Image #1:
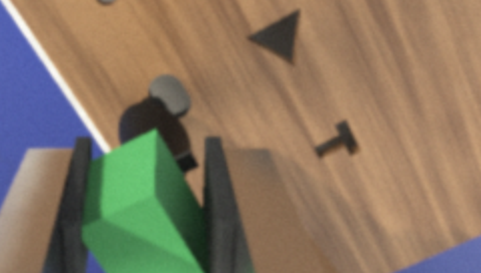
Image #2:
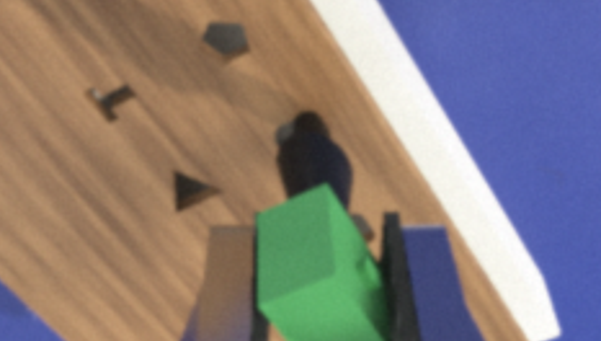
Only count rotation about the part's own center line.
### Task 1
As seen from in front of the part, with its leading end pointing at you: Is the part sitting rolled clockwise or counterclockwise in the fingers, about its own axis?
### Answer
clockwise
